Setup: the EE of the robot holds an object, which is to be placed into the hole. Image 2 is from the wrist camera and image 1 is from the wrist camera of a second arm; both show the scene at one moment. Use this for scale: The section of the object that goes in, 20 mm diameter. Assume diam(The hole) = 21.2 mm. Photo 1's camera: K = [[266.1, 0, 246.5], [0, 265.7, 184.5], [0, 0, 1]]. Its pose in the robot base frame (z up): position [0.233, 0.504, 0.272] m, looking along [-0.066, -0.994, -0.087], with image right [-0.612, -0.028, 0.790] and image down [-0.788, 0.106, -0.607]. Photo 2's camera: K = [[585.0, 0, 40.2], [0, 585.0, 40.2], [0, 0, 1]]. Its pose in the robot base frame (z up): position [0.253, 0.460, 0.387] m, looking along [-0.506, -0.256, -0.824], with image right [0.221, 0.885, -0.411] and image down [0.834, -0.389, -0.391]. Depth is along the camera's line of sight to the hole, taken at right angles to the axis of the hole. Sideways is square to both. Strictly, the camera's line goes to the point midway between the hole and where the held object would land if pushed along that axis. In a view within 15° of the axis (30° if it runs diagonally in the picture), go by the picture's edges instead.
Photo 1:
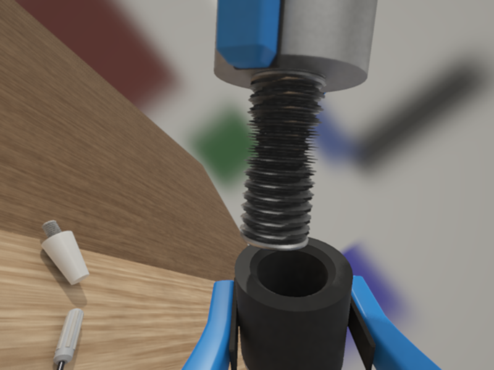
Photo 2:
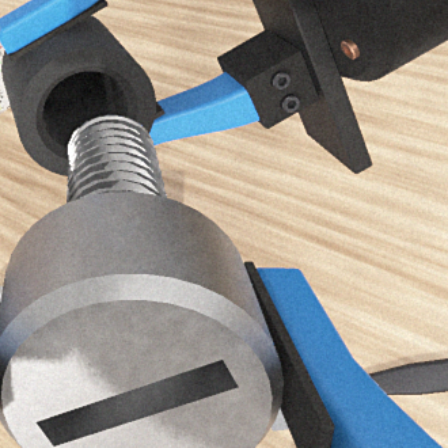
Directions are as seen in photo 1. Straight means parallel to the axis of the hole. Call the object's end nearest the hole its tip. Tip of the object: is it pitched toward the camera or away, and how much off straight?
Toward, 13°
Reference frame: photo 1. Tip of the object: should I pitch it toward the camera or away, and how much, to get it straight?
Away, 13°
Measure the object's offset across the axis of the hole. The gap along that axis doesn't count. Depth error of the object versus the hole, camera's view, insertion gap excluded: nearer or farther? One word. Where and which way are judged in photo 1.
nearer
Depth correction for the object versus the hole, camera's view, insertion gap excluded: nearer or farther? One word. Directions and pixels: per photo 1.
farther
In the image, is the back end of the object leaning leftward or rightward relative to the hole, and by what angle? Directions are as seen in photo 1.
Rightward, 5°
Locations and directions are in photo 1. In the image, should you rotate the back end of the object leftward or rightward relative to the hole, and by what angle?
Leftward, 5°
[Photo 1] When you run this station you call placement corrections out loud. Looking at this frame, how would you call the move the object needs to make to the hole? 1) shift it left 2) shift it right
2
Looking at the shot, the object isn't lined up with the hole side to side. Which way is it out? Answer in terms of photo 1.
Left
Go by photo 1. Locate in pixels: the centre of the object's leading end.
[273, 238]
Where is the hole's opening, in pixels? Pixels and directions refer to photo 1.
[291, 265]
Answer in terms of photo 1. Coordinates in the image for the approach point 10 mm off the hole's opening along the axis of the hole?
[292, 236]
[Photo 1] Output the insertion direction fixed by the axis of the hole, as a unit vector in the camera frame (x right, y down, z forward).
[0.05, 0.93, 0.36]
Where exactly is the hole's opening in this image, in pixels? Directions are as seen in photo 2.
[87, 115]
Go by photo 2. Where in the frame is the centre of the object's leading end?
[111, 151]
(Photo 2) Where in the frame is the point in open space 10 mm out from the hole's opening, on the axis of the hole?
[99, 135]
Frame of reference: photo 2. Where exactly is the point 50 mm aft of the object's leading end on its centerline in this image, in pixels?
[127, 329]
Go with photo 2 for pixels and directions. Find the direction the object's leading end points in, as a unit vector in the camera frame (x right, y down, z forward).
[0.07, -0.34, 0.94]
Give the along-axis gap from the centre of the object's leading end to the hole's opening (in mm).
10.0 mm
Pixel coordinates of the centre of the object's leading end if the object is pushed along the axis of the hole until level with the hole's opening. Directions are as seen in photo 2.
[99, 130]
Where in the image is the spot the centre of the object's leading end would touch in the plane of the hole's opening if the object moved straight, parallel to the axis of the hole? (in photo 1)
[273, 267]
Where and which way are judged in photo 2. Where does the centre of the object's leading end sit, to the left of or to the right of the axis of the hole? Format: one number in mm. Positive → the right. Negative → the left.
0.7
